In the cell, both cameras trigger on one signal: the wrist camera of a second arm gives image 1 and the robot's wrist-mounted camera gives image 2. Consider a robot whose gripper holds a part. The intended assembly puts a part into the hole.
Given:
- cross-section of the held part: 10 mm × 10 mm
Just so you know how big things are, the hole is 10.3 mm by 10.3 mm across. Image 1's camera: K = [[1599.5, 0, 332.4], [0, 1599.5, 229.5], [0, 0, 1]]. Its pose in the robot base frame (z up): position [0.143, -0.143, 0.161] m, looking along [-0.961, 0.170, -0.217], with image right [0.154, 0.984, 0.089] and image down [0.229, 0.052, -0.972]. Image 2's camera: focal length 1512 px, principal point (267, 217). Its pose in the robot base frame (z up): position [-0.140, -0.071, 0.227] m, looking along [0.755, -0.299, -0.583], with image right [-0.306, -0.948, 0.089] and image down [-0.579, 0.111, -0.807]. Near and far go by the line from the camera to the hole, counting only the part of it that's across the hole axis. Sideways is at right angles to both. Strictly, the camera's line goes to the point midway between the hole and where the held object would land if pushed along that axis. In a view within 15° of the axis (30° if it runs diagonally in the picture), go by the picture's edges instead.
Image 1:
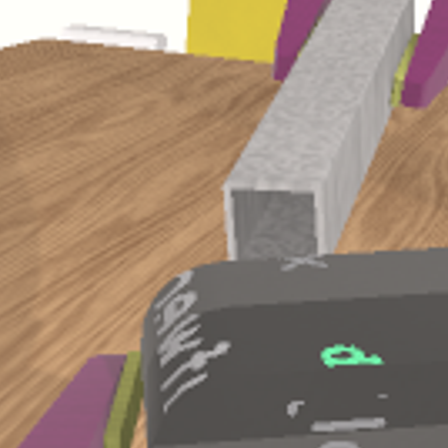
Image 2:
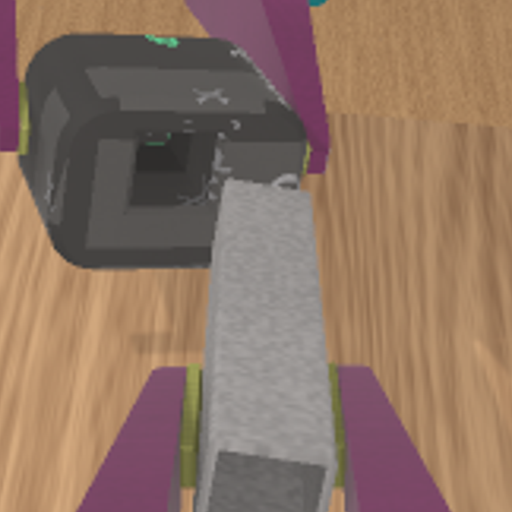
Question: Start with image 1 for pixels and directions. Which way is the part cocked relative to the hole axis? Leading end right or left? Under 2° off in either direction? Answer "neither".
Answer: Left
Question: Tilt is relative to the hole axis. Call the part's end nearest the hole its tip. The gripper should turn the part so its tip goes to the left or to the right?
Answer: So the tip goes to the right.
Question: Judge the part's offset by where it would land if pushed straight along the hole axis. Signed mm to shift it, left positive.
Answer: -2.9 mm
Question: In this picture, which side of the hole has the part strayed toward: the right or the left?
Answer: It has strayed toward the left.
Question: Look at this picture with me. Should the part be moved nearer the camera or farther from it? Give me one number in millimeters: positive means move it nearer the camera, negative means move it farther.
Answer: -4.3 mm
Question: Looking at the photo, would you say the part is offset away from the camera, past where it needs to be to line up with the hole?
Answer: No
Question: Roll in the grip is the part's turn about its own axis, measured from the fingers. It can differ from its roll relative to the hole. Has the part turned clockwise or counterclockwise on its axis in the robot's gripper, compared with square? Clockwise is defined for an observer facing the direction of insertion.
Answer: Clockwise
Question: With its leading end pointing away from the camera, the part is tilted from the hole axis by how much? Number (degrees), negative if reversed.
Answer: 0
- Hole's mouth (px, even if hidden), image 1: (345, 349)
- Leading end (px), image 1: (274, 228)
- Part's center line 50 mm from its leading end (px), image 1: (363, 50)
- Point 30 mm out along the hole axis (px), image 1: (303, 226)
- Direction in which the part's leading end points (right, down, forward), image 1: [-0.19, 0.45, -0.87]
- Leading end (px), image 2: (261, 225)
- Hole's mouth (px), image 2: (175, 172)
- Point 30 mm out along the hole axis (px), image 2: (248, 292)
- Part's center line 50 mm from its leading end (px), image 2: (262, 438)
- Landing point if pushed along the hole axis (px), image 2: (208, 148)
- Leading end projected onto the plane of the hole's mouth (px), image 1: (300, 316)
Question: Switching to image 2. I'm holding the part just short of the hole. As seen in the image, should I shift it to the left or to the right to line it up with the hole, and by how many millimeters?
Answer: To the left, 5.2 mm
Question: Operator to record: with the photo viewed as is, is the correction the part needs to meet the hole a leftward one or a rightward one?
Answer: Leftward
